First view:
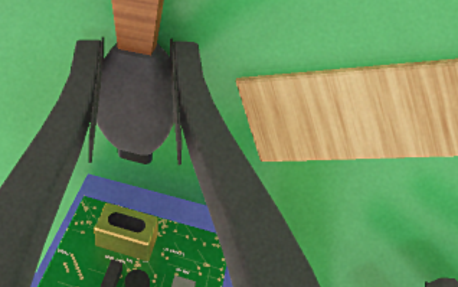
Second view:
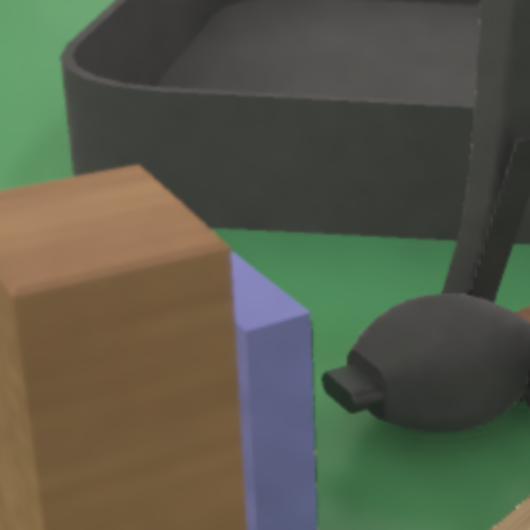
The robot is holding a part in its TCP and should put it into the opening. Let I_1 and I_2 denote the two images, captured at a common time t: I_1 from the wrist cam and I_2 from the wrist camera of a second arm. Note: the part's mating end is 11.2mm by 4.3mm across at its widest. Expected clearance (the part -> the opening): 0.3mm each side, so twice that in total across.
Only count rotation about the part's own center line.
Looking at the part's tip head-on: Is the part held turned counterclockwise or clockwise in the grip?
Counterclockwise
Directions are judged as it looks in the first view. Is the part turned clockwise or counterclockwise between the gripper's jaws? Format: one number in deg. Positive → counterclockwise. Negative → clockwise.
-18
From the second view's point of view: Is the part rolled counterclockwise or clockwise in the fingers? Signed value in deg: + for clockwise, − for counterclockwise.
-18
